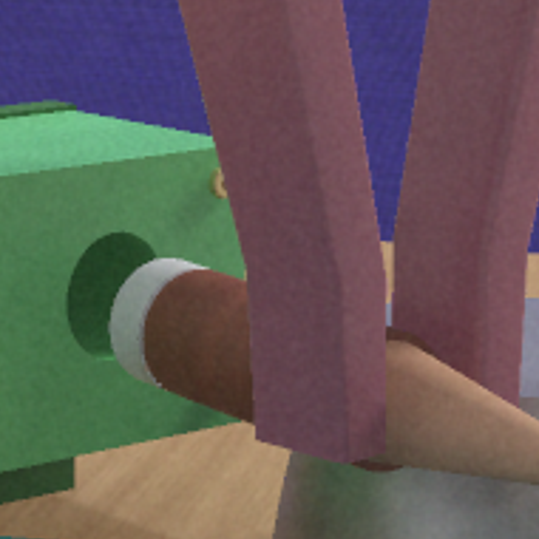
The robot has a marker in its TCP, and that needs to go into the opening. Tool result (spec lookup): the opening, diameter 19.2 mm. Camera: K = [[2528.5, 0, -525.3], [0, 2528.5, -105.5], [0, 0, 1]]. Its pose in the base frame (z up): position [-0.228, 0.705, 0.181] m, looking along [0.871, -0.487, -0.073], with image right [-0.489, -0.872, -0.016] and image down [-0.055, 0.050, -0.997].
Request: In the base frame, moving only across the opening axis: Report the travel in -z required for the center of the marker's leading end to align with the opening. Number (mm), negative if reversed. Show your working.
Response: Move down in the image ≈ -1.6 mm, along [0.00, 0.32, -0.95]
Move away from the camera ≈ 1.6 mm, along [0.00, -0.95, -0.32]
z: -1.6 × -0.95 + 1.6 × -0.32 = 1.0 mm
Final answer: -1.0

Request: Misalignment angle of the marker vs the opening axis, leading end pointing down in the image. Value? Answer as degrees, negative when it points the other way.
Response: -3

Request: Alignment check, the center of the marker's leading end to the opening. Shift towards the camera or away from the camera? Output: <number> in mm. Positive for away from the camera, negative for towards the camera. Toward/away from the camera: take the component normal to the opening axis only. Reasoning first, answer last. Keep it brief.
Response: Leading end at (158, 319), opening at (115, 295)
Gap along the axis ≈ 10.9 mm
Pushed straight in, it lands at (105, 304)
Its miss has a component of 7.9 px towards the camera
Scale that way ≈ 4.96 px/mm
Offset = 7.9 / 4.96 = 1.6 mm
Final answer: 1.6

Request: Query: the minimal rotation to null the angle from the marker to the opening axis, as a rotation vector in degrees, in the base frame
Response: [0, 0, 8]

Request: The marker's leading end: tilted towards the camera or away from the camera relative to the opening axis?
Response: away

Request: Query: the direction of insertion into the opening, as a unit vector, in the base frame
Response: [1.00, 0.00, 0.00]
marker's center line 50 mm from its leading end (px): (403, 407)
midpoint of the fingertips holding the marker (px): (388, 425)
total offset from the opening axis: 2.3 mm
